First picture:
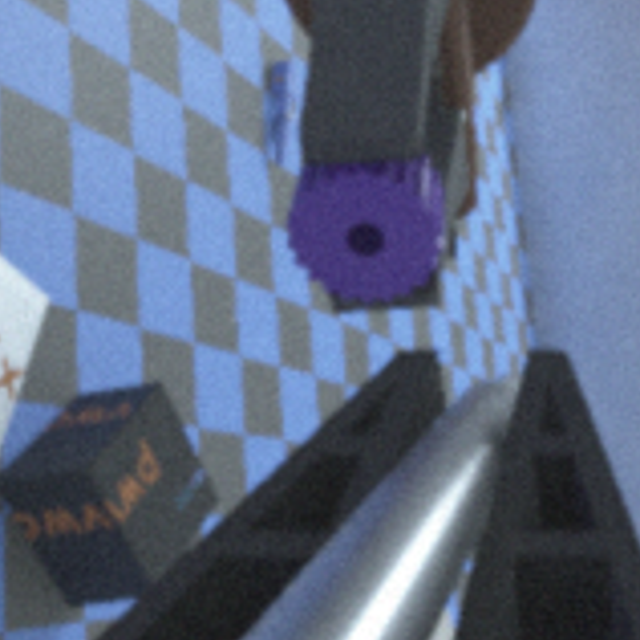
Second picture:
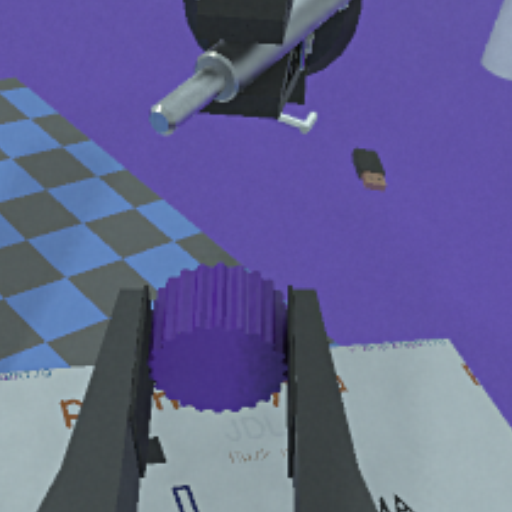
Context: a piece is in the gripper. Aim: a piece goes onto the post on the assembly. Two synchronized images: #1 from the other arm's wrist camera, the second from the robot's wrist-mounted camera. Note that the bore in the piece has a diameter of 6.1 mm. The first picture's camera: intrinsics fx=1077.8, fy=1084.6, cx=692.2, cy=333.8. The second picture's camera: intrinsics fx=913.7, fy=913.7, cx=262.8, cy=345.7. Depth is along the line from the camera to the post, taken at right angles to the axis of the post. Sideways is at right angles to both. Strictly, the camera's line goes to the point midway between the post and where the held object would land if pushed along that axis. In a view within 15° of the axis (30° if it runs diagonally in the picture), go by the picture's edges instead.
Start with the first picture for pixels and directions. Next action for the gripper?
Tilt the piece's rear end 7 deg to the right and 28 deg toward the bottom of the picture, pivoting on its leading end. Move the piece 23.8 mm to the right and 21.1 mm toward the bottom of the picture. Then slide it straight on.
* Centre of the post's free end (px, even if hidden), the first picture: [509, 390]
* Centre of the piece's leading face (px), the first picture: [365, 239]
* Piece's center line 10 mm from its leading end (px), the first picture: [369, 208]
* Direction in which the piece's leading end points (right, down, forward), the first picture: [0.17, 0.58, -0.79]
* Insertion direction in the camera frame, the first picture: [0.05, 0.13, -0.99]
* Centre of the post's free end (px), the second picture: [159, 122]
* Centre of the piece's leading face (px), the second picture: [220, 310]
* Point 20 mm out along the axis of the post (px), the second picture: [92, 175]
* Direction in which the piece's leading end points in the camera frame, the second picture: [0.00, -0.77, 0.64]
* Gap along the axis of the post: 15.2 mm
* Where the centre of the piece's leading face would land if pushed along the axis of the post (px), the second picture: [261, 264]
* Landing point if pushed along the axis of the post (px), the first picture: [338, 244]

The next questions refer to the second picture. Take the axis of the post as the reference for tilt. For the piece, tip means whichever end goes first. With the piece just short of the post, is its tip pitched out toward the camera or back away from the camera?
Back away from the camera

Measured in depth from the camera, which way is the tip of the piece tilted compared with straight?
Away from the camera

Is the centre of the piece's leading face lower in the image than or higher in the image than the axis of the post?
Lower

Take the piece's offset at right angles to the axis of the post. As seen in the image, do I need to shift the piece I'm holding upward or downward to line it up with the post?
upward
